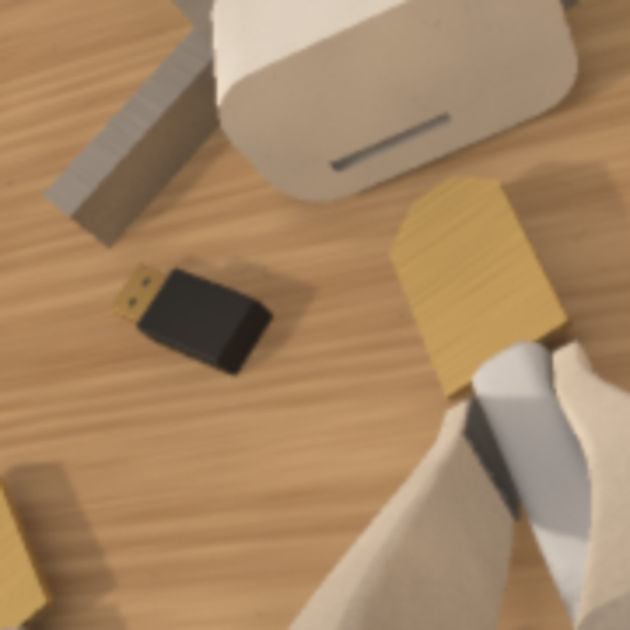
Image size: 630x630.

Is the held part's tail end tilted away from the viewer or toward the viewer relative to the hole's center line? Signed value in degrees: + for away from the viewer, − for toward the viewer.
-2
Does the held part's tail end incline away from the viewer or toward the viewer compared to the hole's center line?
Toward
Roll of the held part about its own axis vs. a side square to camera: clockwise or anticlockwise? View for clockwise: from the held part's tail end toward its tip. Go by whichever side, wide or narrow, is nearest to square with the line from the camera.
Anticlockwise
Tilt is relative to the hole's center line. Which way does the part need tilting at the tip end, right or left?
Right
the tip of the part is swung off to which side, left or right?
left
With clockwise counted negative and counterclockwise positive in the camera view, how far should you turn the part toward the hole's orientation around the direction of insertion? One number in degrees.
-6°
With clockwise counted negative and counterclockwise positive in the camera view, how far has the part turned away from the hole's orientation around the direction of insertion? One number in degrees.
+6°
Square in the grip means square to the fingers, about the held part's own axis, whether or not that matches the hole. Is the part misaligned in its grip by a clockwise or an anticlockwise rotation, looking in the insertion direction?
Anticlockwise
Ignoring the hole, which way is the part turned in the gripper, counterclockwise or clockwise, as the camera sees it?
It's turned counterclockwise in the gripper.
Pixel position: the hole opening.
x=391, y=143
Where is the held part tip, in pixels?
x=433, y=191
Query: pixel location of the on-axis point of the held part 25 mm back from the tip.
x=474, y=283
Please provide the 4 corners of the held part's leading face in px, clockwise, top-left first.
x=411, y=203, x=451, y=176, x=454, y=179, x=415, y=206
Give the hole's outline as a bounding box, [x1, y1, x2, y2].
[329, 112, 453, 173]
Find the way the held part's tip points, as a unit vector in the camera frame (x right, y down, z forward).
[-0.35, -0.79, 0.50]
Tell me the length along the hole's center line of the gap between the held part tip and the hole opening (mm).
14.4
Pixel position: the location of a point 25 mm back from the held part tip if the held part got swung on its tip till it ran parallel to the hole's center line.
x=452, y=291
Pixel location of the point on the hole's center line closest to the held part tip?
x=400, y=196
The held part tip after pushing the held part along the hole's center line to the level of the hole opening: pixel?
x=422, y=138
